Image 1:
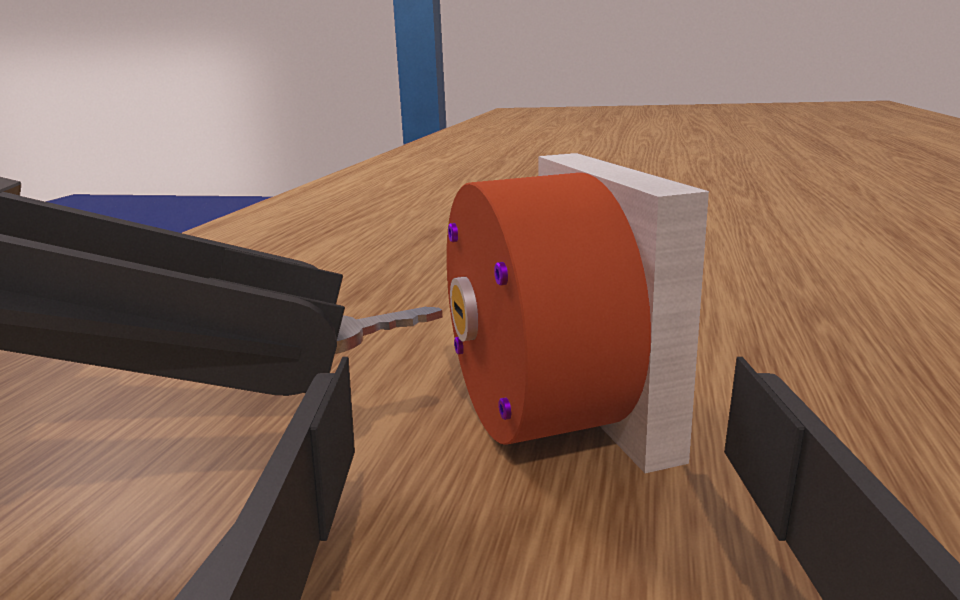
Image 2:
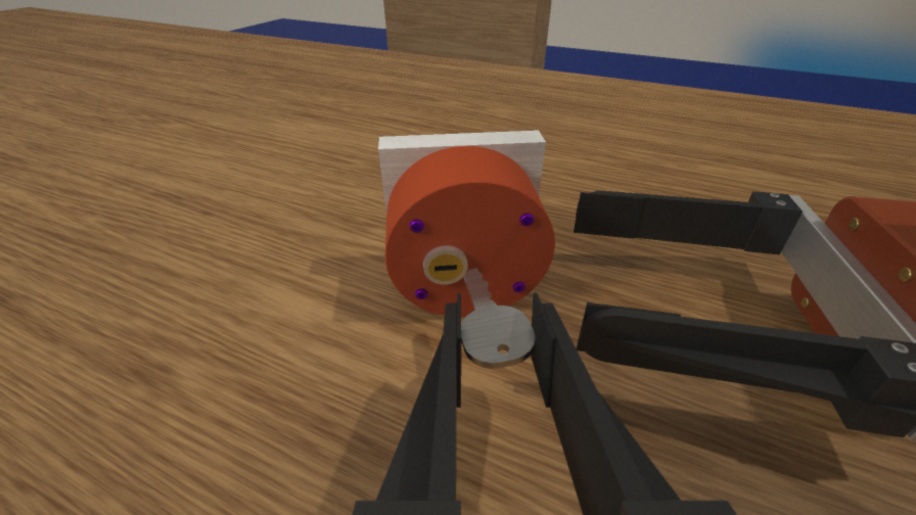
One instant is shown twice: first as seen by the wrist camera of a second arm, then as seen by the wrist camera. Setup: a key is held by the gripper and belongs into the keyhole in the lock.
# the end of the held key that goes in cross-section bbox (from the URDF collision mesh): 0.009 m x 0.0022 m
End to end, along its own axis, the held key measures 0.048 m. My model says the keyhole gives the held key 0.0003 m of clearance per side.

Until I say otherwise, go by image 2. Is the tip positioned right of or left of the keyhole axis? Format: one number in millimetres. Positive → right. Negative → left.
11.1
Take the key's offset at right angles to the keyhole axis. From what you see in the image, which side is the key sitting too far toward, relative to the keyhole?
The right
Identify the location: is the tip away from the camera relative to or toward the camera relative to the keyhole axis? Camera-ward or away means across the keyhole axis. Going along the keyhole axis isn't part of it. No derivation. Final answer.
toward
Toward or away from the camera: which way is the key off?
Toward the camera
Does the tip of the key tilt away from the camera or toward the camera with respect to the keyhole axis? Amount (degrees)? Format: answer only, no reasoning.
toward, 1°
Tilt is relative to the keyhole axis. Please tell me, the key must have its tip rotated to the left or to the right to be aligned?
To the right.
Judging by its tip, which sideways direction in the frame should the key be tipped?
Right
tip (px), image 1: (440, 312)
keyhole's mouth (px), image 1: (458, 309)
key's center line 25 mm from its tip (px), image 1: (352, 329)
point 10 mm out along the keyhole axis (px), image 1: (425, 314)
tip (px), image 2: (473, 270)
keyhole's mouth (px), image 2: (445, 267)
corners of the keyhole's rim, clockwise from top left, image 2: (434, 266), (457, 264), (457, 269), (434, 271)
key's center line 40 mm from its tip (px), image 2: (500, 345)
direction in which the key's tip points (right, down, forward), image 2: [-0.21, -0.61, 0.76]
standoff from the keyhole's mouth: 7.9 mm
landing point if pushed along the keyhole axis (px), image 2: (470, 258)
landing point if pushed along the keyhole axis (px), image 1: (468, 308)
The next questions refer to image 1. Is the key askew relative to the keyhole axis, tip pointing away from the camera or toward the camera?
away
